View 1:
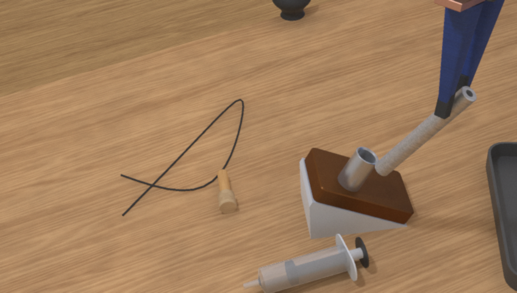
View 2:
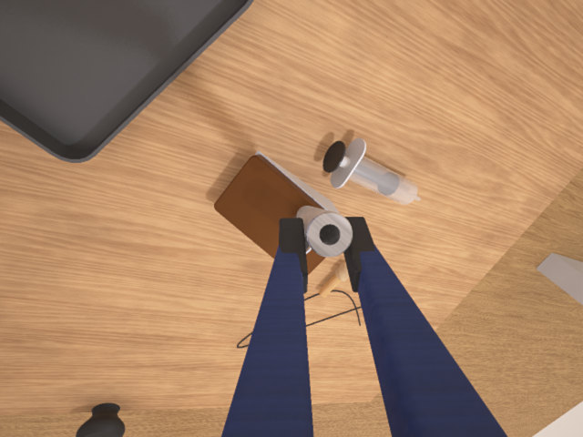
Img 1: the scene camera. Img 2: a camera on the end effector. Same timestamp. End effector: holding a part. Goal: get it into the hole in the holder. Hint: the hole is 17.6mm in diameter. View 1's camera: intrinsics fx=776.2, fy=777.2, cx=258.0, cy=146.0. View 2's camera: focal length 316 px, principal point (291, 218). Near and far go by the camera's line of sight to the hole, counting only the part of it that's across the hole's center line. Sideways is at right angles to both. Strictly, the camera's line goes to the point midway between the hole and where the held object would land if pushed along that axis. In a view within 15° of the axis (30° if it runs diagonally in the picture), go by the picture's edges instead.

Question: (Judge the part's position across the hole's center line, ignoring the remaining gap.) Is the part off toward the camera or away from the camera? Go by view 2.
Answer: toward the camera
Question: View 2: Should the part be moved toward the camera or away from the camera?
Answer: away from the camera
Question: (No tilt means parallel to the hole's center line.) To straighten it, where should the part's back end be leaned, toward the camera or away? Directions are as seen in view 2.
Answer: It should be leaned away from the camera.
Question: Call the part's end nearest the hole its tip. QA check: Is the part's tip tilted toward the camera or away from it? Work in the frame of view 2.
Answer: The tip is tilted 15° away from the camera.
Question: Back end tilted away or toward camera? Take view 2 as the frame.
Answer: toward
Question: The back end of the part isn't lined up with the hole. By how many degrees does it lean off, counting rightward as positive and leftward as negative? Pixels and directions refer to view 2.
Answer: +4°
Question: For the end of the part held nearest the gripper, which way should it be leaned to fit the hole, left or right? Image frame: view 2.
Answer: left
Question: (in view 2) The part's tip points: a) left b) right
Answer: a
